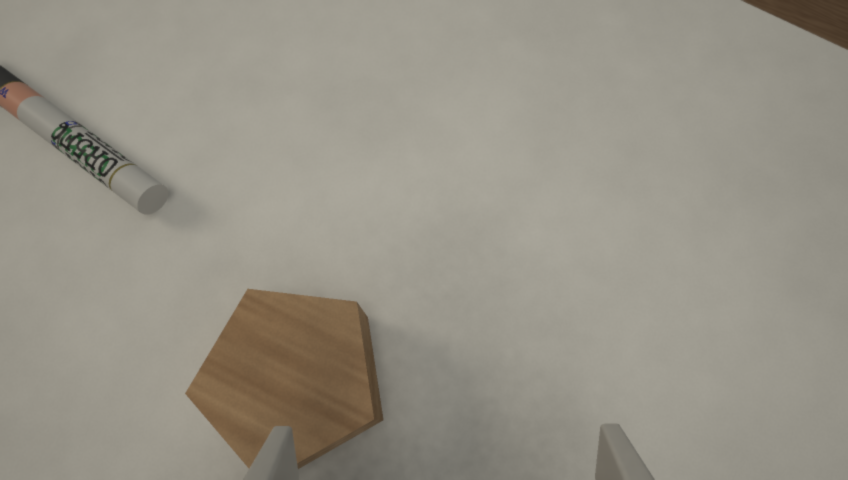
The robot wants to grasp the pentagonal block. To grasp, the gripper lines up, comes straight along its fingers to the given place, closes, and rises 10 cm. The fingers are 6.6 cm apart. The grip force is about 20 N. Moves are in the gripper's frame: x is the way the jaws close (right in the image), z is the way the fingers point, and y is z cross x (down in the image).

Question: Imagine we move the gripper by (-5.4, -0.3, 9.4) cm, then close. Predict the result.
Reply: It slips out as the fingers close.

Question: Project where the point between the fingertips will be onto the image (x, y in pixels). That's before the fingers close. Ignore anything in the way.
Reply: (305, 271)

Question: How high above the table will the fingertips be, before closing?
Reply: 2.6 cm
